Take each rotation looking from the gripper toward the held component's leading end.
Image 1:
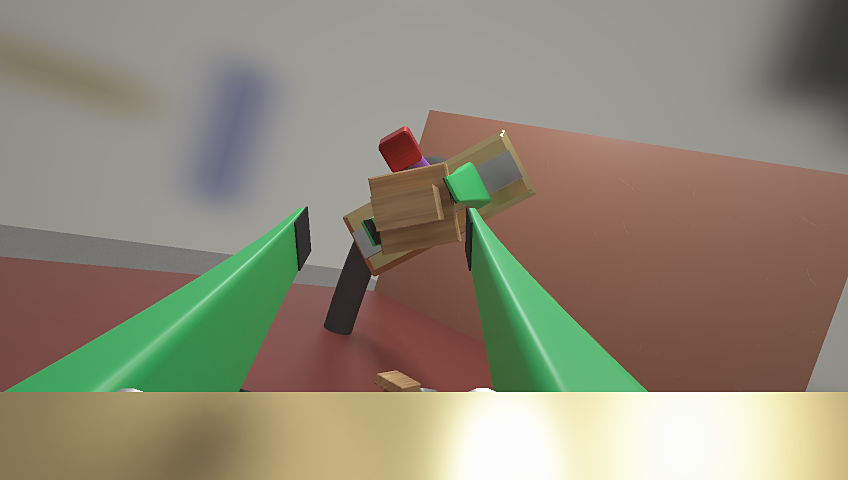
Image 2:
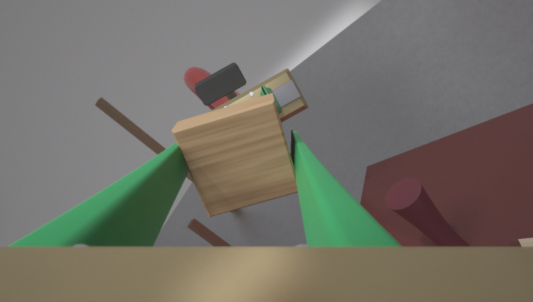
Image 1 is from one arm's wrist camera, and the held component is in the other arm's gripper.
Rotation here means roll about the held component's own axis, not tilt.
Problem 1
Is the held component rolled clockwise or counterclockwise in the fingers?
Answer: Counterclockwise
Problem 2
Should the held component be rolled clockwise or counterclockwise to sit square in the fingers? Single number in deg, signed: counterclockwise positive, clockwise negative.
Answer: -16
